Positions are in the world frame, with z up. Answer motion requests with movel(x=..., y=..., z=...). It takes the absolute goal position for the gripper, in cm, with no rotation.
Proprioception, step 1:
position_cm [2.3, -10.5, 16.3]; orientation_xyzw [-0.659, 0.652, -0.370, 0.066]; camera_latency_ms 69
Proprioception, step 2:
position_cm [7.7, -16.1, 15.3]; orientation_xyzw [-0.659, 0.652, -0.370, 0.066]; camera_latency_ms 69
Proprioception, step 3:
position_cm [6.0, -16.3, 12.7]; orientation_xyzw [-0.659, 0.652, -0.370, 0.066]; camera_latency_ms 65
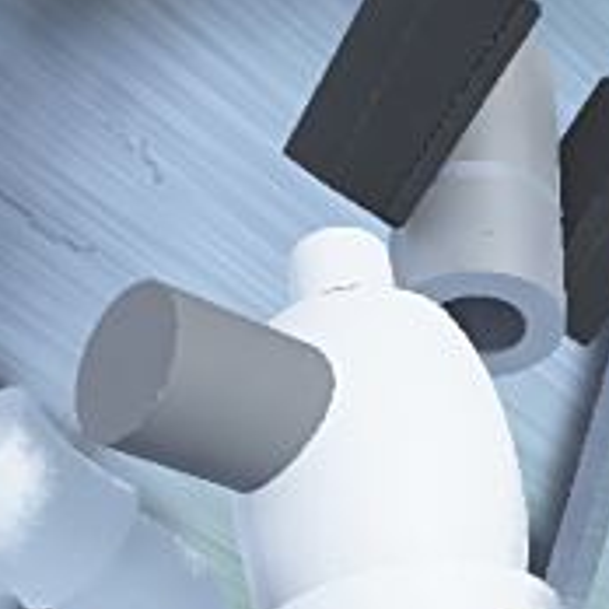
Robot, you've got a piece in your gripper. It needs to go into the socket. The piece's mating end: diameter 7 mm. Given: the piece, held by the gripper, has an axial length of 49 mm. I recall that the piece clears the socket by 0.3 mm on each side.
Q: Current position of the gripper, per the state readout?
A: [6.0, -16.3, 12.7]

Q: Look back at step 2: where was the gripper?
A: [7.7, -16.1, 15.3]
